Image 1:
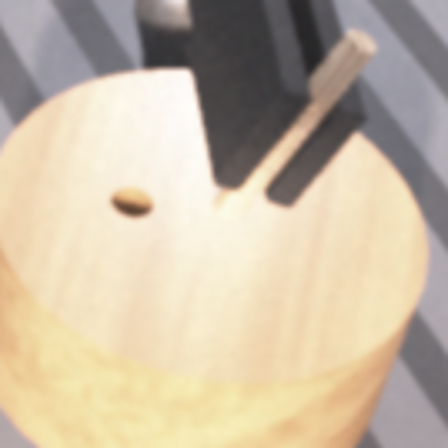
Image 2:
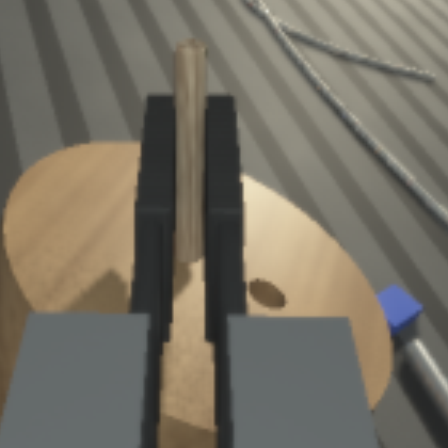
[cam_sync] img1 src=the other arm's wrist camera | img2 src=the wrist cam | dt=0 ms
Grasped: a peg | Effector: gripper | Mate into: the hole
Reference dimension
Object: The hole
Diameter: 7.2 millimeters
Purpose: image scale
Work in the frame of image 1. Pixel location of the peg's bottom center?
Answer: x=224, y=211
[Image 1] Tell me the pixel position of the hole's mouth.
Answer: x=132, y=202
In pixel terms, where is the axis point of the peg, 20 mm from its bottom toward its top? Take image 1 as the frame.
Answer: x=290, y=130
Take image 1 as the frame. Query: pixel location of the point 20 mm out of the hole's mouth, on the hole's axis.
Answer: x=151, y=114
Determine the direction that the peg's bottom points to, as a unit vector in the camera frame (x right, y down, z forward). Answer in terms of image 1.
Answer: [-0.37, 0.65, 0.66]
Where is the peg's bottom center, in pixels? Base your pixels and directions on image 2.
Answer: x=189, y=255
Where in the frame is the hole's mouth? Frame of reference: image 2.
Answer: x=266, y=293
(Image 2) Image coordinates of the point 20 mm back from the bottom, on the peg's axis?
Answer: x=190, y=155
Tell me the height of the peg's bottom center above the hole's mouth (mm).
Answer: 0.9
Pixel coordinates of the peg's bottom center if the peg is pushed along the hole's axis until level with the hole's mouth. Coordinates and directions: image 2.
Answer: x=187, y=259
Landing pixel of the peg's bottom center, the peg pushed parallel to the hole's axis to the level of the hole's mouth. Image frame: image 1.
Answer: x=223, y=215
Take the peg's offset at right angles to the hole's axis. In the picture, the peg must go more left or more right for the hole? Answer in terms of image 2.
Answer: More right
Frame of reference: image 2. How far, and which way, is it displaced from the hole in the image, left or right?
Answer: 14.8 mm left
